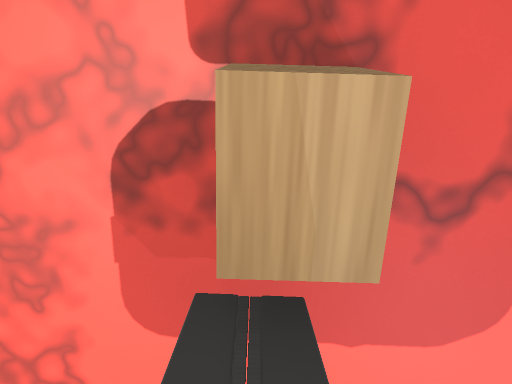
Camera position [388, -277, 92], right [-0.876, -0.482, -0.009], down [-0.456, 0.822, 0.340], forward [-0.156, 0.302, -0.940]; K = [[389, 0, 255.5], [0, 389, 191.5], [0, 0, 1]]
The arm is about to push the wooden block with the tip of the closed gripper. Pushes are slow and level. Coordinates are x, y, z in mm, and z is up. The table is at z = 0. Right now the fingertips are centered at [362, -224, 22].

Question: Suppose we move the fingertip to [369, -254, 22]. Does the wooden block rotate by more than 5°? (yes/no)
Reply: no
